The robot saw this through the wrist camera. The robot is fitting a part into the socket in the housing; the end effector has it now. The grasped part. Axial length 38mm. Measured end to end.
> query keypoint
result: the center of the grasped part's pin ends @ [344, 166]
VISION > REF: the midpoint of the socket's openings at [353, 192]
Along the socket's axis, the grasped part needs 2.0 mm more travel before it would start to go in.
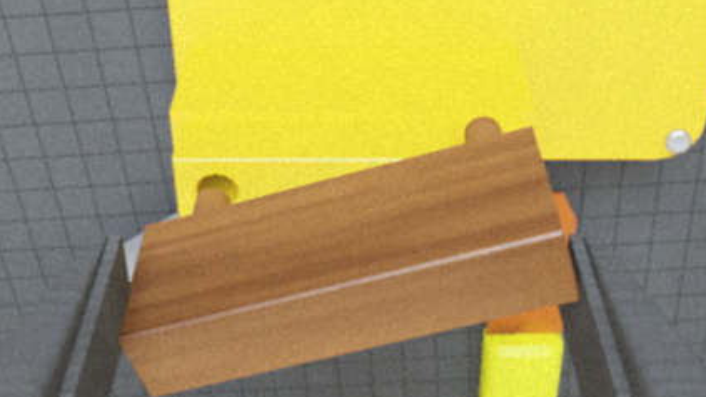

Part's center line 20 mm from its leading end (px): [344, 239]
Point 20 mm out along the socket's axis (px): [354, 266]
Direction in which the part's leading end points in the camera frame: [0.00, -0.56, 0.83]
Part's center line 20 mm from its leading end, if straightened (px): [344, 239]
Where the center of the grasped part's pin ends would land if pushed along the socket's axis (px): [344, 159]
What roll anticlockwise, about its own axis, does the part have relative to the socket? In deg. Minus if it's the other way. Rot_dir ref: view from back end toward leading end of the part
18
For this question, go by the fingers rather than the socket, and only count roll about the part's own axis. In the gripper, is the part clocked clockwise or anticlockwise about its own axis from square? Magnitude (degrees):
Anticlockwise, 18°
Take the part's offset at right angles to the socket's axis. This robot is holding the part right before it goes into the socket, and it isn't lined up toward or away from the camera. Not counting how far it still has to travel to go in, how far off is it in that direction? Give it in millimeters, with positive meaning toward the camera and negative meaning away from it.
+7 mm
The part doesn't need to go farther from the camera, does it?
Yes, it does.
